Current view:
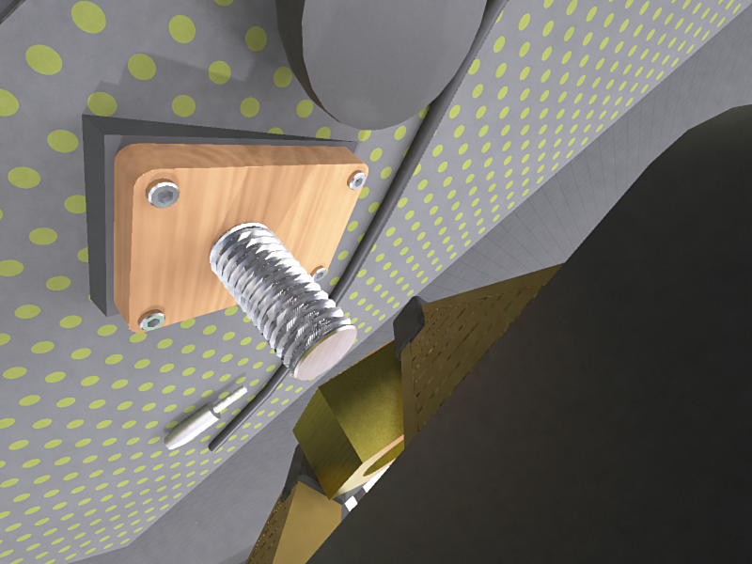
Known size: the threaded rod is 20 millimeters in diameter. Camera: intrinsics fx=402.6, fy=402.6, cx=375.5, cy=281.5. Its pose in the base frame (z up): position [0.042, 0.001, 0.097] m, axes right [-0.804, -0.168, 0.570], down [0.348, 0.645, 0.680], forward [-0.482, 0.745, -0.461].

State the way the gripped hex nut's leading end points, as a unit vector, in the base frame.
[-0.02, -0.03, -1.00]
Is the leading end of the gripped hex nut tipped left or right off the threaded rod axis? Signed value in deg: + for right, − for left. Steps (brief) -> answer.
Leading end at (360, 385)
10 mm back along its center line: (383, 421)
If it were straight, that would be at (387, 418)
The difference has a component of 4.9 px left
At about 4.44 px/mm, that's 4.9 / 4.44 = 1.1 mm
Its back end leans asin(1.1 / 10) = 6° that way, so its leading end points right
Answer: +6
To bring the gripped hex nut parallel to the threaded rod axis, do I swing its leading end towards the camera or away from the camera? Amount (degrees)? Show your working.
Leading end at (360, 385)
10 mm back along its center line: (383, 421)
If it were straight, that would be at (387, 418)
The difference has a component of 0.3 px towards the camera
At about 0.62 px/mm, that's 0.3 / 0.62 = 0.5 mm
Its back end leans asin(0.5 / 10) = 3° that way, so its leading end points away from the camera
Answer: 3° towards
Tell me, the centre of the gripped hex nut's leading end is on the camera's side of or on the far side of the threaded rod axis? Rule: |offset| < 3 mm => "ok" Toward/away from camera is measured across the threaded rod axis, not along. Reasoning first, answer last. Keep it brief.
Leading end at (360, 385), threaded rod at (328, 354)
Gap along the axis ≈ 10.8 mm
Pushed straight on, it lands at (333, 352)
Its miss has a component of 1.6 px away from the camera
Scale that way ≈ 1.35 px/mm
Offset = 1.6 / 1.35 = 1.2 mm
Answer: ok
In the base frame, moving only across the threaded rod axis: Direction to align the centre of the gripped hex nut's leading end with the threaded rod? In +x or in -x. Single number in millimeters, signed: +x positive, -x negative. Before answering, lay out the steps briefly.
Move right ≈ -1.3 mm, along [-0.92, -0.38, -0.08]
Move away from the camera ≈ -1.2 mm, along [-0.38, 0.92, -0.07]
x: -1.3 × -0.92 + -1.2 × -0.38 = 1.7 mm
Answer: +1.7
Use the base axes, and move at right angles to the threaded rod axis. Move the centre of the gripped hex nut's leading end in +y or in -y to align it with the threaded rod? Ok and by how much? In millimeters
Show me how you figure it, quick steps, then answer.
Move right ≈ -1.3 mm, along [-0.92, -0.38, -0.08]
Move away from the camera ≈ -1.2 mm, along [-0.38, 0.92, -0.07]
y: -1.3 × -0.38 + -1.2 × 0.92 = -0.6 mm
Answer: 0.6 mm -y
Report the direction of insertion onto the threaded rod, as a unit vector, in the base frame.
[0.10, -0.03, -0.99]
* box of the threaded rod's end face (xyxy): [297, 328, 356, 380]
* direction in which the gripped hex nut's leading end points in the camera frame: [-0.55, -0.71, 0.44]
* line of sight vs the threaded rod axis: 70°
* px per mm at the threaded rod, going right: 4.1
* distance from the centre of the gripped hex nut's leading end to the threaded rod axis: 1.8 mm
